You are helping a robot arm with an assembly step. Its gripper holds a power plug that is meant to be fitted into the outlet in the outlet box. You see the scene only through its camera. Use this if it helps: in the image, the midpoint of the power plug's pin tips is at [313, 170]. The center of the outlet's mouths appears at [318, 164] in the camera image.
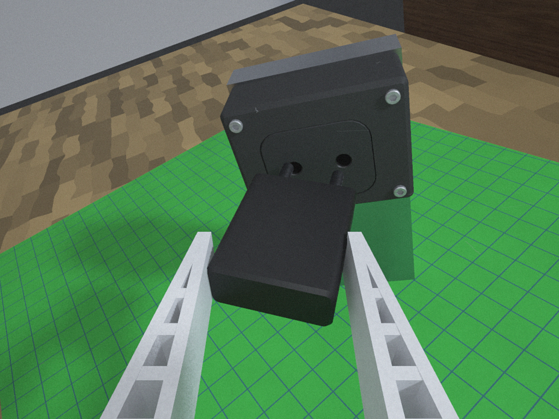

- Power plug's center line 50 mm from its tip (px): [277, 272]
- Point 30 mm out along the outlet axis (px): [316, 216]
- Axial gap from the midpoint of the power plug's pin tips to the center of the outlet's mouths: 0.33 cm
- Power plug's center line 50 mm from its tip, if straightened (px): [307, 271]
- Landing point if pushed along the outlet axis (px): [313, 165]
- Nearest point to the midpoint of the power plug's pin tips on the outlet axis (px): [318, 169]
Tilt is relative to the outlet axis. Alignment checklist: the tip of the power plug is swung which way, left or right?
right
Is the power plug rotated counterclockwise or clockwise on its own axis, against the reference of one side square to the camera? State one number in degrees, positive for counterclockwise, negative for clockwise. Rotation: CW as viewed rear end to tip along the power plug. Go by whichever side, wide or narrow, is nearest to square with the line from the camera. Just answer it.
12
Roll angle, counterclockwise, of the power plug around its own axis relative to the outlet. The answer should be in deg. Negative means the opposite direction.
-14
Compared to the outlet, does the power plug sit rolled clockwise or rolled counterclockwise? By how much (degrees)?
Clockwise, 14 deg
